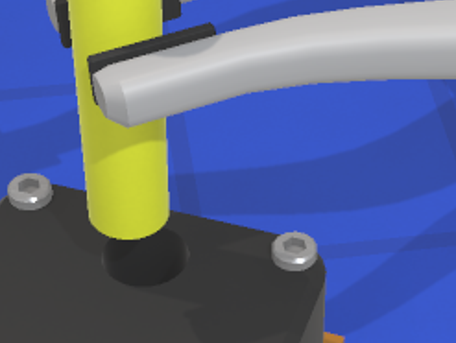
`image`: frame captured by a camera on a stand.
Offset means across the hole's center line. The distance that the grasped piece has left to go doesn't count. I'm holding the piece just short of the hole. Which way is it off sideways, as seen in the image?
Left.

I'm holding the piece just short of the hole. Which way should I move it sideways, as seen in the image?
Right.

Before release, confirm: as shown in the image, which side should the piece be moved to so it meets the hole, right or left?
Right

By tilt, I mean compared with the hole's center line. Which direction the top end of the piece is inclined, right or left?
It is inclined to the right.

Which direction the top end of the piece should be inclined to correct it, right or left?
It should be inclined to the left.

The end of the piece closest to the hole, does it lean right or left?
It leans left.
